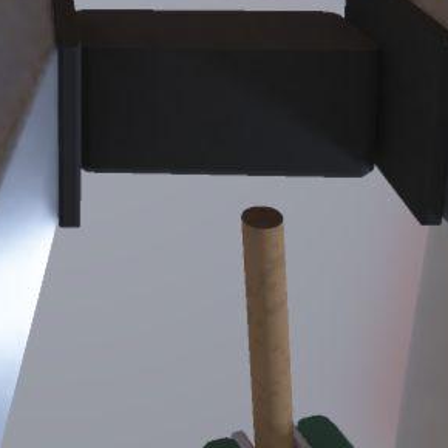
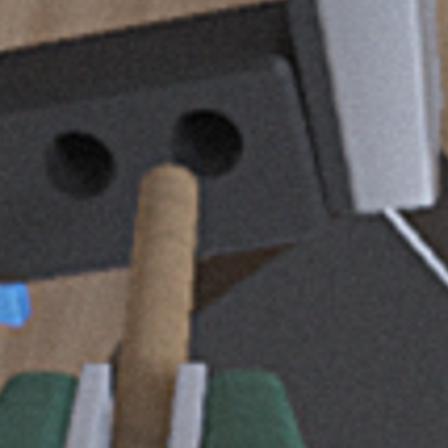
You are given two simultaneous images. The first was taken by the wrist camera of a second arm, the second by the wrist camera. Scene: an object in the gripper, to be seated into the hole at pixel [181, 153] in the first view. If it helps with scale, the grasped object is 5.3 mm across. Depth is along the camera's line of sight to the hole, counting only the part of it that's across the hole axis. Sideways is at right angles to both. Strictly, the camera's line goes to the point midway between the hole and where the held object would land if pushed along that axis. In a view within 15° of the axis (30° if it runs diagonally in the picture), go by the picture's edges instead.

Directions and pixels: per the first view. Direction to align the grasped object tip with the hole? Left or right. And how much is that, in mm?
left, 10.3 mm
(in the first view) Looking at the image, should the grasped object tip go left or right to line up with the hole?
left
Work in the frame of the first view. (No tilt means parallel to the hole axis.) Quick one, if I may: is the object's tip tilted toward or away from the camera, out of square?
Toward
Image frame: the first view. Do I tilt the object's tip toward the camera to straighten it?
No.
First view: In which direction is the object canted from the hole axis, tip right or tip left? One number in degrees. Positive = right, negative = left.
-4
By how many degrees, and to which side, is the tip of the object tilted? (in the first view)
4° to the left
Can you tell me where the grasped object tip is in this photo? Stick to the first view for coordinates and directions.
(262, 217)
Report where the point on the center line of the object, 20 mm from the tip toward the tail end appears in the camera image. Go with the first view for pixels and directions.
(269, 350)
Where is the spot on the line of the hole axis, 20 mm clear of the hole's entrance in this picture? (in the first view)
(179, 300)
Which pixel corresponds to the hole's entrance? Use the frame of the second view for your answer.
(79, 165)
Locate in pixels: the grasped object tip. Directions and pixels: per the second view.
(169, 190)
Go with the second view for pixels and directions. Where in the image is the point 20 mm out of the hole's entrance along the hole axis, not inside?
(31, 263)
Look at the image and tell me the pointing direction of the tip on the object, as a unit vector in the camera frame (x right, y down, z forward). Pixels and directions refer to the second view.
[0.00, -0.63, 0.78]
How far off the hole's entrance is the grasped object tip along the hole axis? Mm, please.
8.5 mm
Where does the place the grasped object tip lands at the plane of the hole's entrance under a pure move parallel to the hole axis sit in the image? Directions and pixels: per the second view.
(183, 151)
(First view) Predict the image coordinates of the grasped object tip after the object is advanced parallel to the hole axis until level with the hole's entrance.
(263, 154)
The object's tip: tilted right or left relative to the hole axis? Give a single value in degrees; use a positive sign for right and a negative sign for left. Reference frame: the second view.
-8
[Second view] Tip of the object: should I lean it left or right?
Right.
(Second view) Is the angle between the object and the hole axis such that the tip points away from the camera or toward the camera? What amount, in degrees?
toward, 2°
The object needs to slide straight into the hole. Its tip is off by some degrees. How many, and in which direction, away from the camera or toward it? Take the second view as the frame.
2 degrees, toward the camera.
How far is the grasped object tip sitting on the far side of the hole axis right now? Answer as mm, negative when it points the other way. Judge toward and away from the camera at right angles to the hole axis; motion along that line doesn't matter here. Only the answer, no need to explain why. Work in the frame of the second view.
-6.0
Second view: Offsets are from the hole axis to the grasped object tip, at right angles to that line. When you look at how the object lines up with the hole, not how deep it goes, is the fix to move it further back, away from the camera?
Yes
